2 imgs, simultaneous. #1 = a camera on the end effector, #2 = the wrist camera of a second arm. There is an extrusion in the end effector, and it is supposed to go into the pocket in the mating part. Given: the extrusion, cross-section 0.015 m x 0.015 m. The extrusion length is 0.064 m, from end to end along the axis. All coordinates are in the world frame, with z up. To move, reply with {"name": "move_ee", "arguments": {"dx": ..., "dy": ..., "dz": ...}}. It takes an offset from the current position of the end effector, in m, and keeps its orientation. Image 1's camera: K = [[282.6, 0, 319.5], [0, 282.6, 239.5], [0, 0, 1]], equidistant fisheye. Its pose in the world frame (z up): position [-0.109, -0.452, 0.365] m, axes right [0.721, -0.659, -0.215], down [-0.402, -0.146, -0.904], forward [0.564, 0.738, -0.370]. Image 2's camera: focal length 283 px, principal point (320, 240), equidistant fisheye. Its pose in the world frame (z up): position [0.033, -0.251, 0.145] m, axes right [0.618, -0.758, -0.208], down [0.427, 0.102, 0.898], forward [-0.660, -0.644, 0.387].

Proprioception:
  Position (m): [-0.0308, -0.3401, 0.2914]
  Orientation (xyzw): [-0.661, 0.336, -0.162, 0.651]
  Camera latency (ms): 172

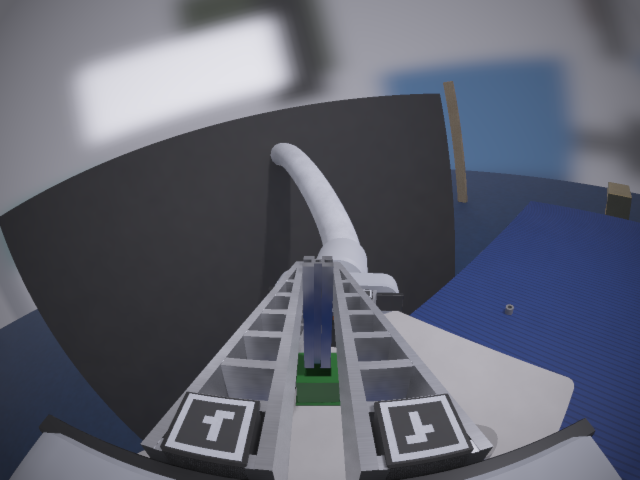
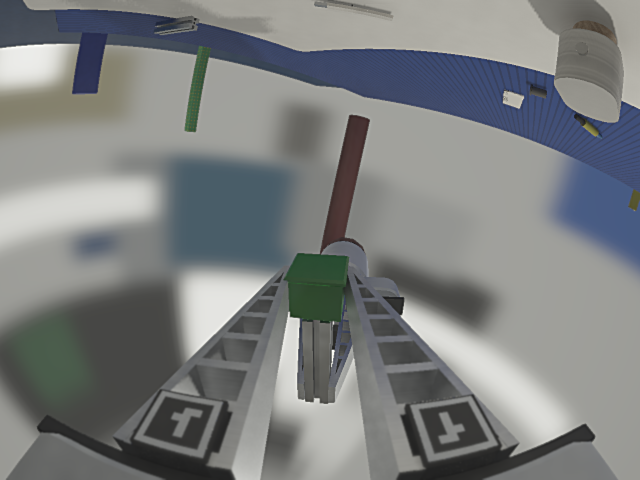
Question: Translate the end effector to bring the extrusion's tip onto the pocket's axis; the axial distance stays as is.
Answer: {"name": "move_ee", "arguments": {"dx": 0.0001, "dy": -0.0004, "dz": -0.0001}}

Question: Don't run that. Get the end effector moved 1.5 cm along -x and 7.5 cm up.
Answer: {"name": "move_ee", "arguments": {"dx": -0.0150, "dy": 0.0000, "dz": 0.0750}}
